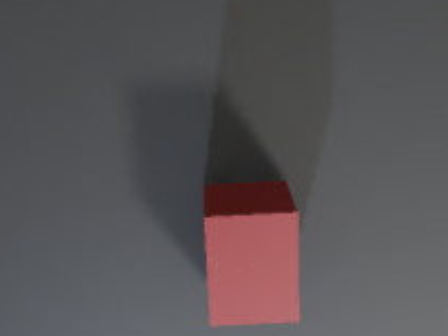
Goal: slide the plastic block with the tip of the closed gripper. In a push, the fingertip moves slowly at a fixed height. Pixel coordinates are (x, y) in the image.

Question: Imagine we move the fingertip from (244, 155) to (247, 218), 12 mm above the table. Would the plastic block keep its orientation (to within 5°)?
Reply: Yes.
